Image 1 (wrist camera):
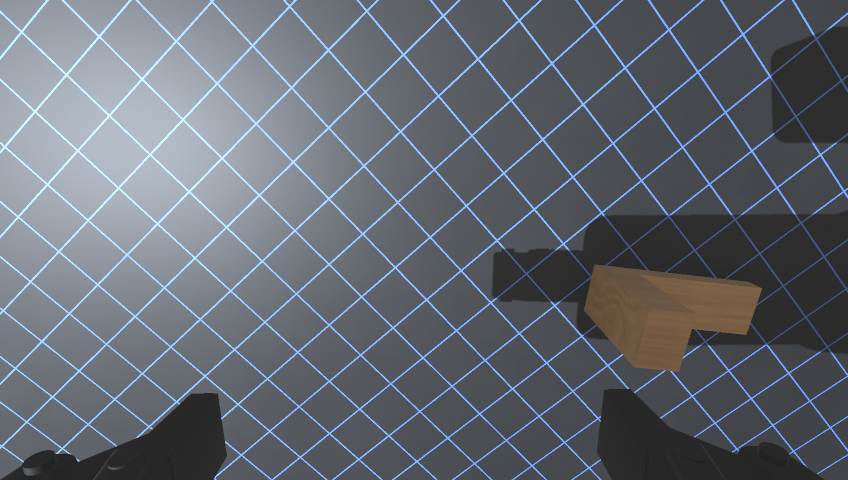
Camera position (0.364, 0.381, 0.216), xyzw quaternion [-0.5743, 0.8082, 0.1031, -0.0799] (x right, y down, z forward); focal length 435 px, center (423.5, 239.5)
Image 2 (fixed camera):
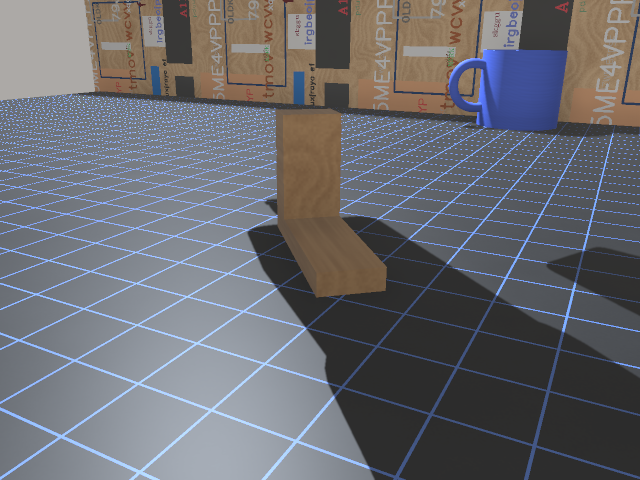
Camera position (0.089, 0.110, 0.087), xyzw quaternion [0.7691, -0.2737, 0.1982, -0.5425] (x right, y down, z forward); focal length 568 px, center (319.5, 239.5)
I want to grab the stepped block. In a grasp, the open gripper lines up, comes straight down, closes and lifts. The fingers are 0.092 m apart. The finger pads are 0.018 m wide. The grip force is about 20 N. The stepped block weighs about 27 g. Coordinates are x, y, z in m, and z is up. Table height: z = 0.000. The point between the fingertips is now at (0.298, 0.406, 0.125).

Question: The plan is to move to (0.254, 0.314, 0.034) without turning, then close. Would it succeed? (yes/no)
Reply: yes

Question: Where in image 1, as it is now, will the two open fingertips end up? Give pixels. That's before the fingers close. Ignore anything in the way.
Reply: (536, 310) and (737, 308)

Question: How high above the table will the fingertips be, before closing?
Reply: 0.034 m

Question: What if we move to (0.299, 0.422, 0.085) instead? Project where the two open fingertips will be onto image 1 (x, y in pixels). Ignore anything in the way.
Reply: (228, 356) and (503, 354)

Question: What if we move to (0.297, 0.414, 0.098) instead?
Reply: (238, 375) and (539, 372)

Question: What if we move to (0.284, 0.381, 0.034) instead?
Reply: (375, 299) and (580, 297)

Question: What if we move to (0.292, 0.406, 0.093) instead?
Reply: (275, 372) and (563, 369)

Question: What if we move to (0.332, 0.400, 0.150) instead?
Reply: (98, 352) and (648, 347)

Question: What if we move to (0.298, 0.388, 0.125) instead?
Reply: (290, 403) and (672, 399)
